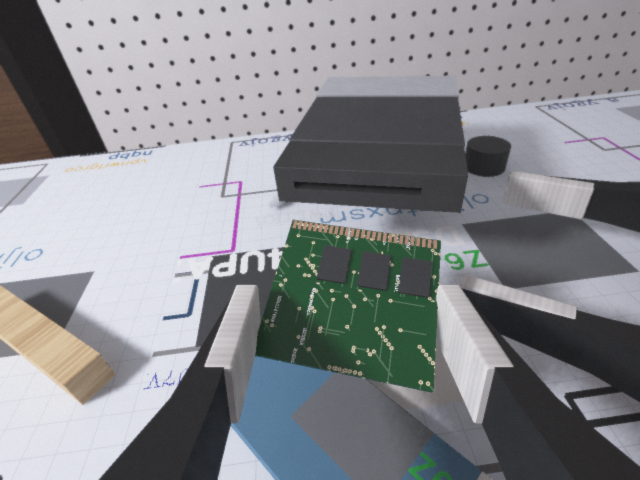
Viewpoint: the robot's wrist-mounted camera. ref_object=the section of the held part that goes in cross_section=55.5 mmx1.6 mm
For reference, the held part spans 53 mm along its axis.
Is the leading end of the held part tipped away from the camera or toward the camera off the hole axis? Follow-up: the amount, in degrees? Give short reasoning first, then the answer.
If it were straight, the held part would be seen about 39° from end-on
It's seen about 56° from end-on
Its rear end leans 56 - 39 = 17° away from the camera, so its leading end points toward the camera
=> 17° toward
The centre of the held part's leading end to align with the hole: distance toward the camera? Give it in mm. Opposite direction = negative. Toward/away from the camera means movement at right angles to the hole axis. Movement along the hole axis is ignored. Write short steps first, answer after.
Leading end at (364, 230), hole at (355, 188)
Gap along the axis ≈ 33.2 mm
Pushed straight in, it lands at (374, 184)
Its miss has a component of 8.2 px toward the camera
Scale that way ≈ 1.93 px/mm
Offset = 8.2 / 1.93 = 4.2 mm
=> -4.2
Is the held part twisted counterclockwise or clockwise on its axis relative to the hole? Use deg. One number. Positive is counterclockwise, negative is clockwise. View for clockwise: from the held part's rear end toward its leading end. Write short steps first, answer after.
Across its leading end, its midline runs from (294, 220) to (438, 241)
Matched to the hole, that would run from (295, 224) to (439, 237)
So it's rolled about 5° clockwise
=> -5
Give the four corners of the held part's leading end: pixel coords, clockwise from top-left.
(294, 219), (438, 239), (438, 242), (295, 221)
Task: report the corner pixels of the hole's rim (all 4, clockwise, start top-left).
(293, 181), (421, 188), (421, 195), (294, 188)
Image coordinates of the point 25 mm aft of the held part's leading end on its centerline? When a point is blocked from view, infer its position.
(353, 290)
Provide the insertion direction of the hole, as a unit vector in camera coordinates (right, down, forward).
[0.22, -0.63, 0.74]
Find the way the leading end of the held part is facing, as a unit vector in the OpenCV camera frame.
[0.21, -0.83, 0.52]
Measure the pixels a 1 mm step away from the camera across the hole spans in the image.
1.9
